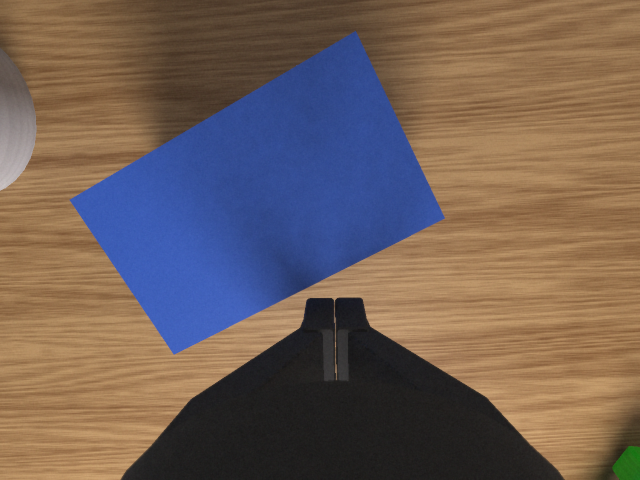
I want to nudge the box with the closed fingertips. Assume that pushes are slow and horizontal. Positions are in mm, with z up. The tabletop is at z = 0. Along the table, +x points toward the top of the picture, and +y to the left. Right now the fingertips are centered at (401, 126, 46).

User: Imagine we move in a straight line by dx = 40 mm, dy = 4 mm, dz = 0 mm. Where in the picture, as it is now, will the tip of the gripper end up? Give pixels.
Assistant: (322, 202)

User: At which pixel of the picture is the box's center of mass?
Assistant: (272, 195)

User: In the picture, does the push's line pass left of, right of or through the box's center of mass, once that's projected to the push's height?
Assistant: Right of it

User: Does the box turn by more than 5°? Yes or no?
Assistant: Yes
